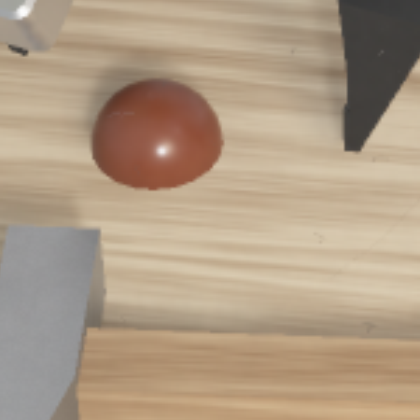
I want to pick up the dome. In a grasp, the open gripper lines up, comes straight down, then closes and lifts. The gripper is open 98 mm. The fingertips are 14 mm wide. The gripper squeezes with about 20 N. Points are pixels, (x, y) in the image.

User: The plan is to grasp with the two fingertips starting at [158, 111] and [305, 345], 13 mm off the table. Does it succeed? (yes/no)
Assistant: no
